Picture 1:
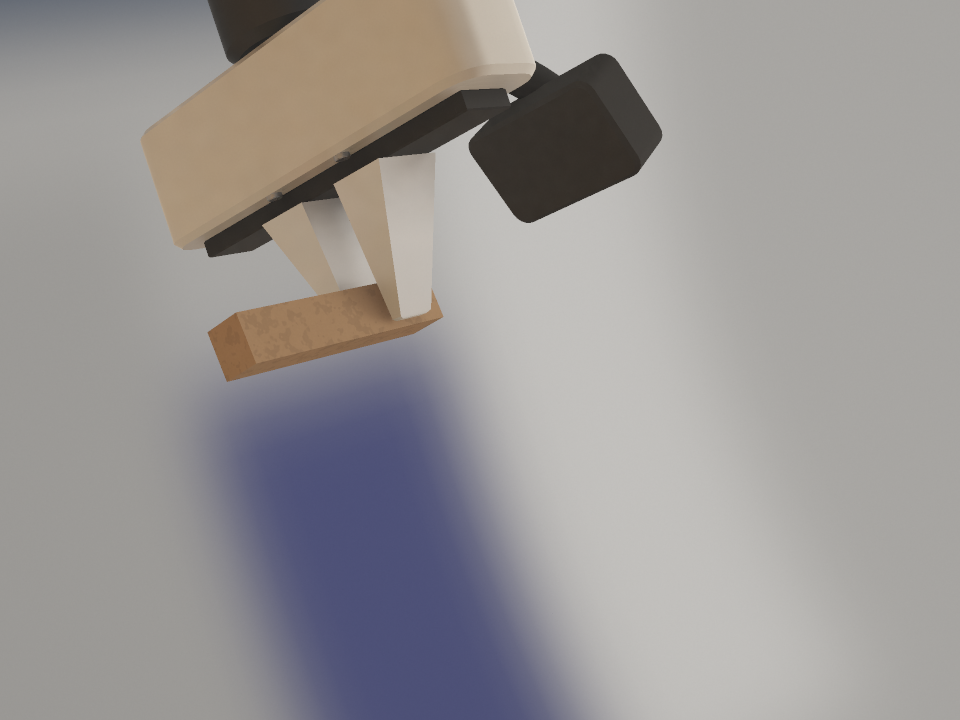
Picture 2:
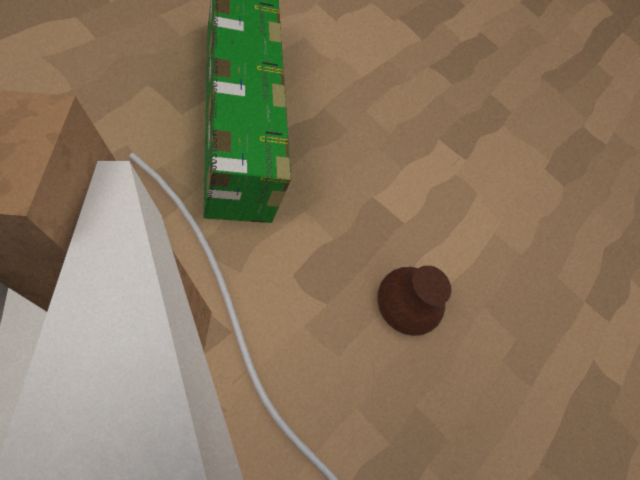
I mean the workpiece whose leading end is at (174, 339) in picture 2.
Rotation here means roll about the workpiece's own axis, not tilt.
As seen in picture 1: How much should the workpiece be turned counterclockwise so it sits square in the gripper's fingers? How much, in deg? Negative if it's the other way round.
-5

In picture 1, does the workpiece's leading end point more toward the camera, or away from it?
toward
